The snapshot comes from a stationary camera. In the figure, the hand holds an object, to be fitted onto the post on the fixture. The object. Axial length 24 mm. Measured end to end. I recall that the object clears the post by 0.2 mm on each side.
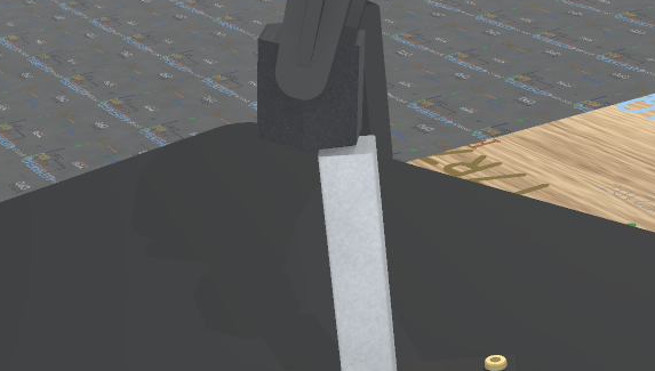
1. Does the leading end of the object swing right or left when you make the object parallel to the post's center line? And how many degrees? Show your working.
Leading end at [310, 133]
10 mm back along its center line: [311, 92]
If it were straight, that would be at [305, 92]
The difference has a component of 5.4 px right
At about 4.37 px/mm, that's 5.4 / 4.37 = 1.2 mm
Its rear end leans asin(1.2 / 10) = 7° that way, so its leading end points left
Answer: Right, 7°
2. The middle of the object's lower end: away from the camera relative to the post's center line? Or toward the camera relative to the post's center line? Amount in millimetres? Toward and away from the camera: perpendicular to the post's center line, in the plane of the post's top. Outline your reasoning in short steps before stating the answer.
Leading end at [310, 133], post at [347, 145]
Gap along the axis ≈ 2.3 mm
Pushed straight on, it lands at [311, 142]
Its miss has a component of 6.6 px away from the camera
Scale that way ≈ 1.4 px/mm
Offset = 6.6 / 1.4 = 4.7 mm
Answer: Away, 4.7 mm
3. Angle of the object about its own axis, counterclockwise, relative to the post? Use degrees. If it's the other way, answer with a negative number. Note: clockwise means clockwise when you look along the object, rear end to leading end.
-3
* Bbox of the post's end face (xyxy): [317, 135, 375, 157]
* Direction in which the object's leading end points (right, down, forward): [-0.06, 0.92, 0.38]
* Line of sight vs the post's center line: 71°
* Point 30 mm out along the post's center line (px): [334, 19]
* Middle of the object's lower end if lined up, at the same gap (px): [346, 136]
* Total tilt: 7°
